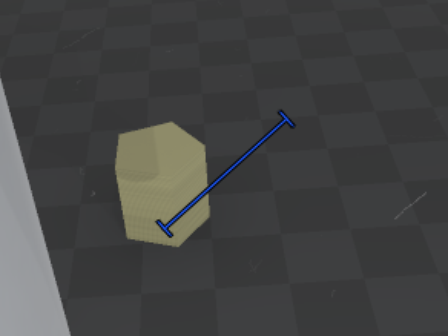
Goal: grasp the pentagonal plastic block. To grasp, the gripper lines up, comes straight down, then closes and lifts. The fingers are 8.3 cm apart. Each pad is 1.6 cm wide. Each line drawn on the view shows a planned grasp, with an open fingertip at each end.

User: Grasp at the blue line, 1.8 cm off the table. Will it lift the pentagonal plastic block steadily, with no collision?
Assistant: No.
